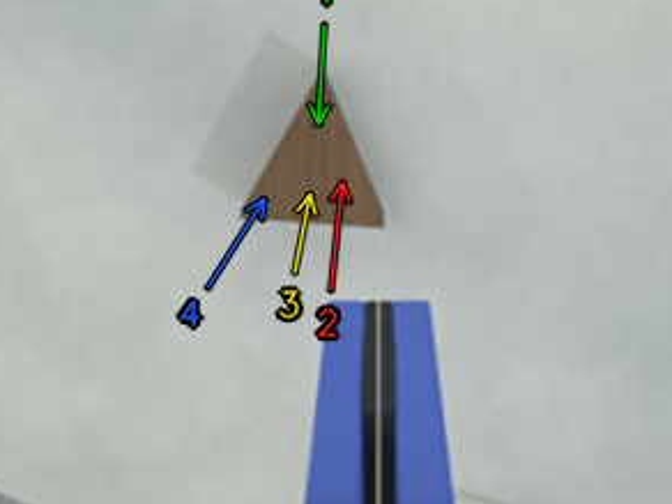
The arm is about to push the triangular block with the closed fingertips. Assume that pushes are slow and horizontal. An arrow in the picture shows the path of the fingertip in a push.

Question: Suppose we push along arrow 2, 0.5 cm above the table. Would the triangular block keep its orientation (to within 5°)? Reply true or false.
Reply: false
